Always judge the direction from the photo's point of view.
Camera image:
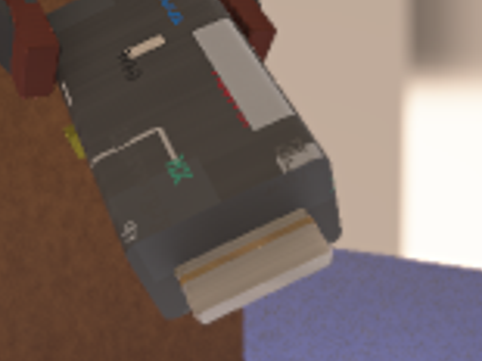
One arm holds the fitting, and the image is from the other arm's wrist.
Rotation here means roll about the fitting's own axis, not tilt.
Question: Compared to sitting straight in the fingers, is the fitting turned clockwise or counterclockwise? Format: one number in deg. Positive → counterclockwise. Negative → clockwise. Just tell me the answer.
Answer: 28.1
